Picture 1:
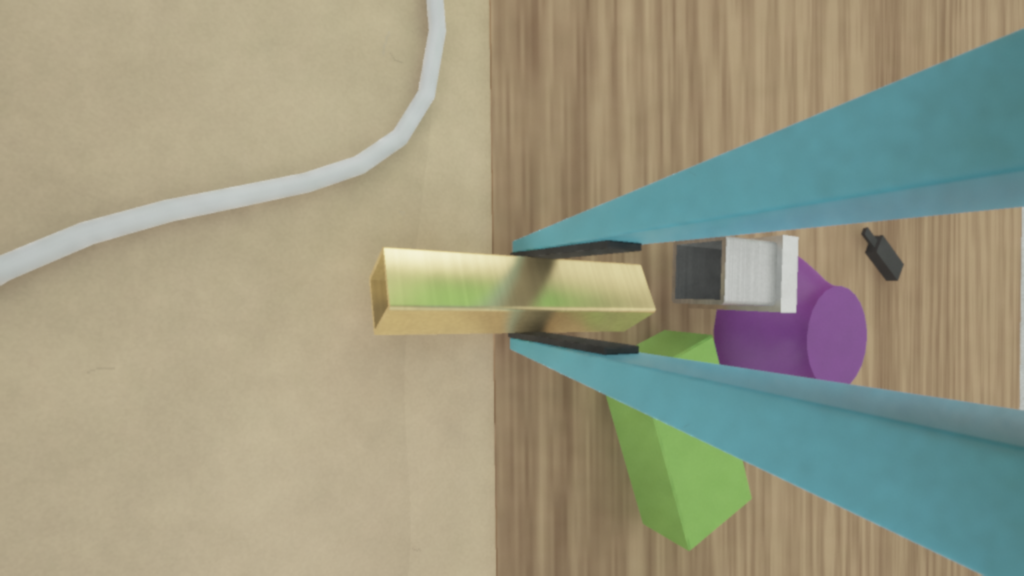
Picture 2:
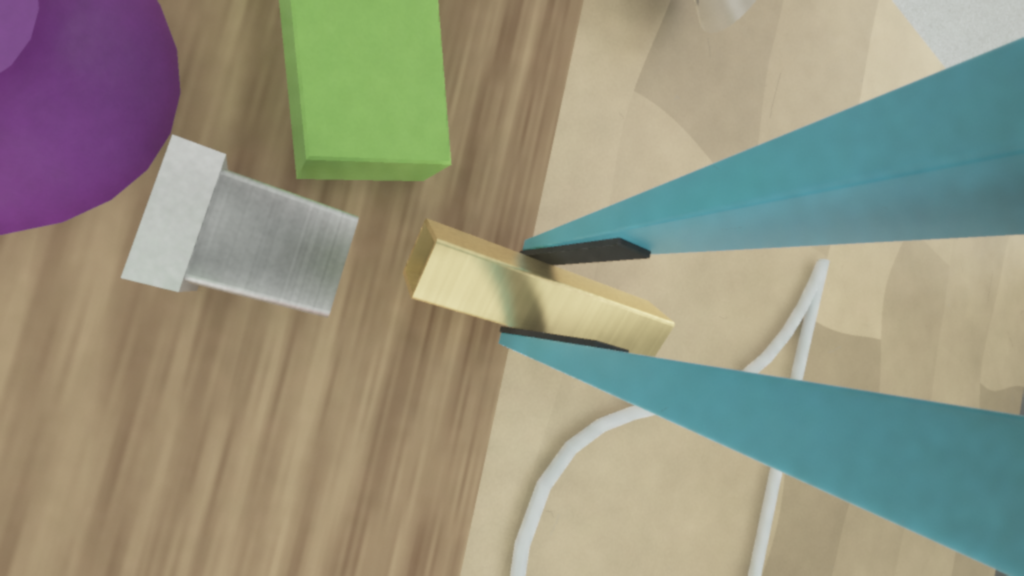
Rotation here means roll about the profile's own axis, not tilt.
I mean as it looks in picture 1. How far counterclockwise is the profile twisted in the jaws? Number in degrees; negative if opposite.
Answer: 27
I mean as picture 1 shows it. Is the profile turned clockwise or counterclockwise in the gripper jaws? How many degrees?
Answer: counterclockwise, 27 degrees
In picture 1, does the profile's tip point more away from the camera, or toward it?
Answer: away
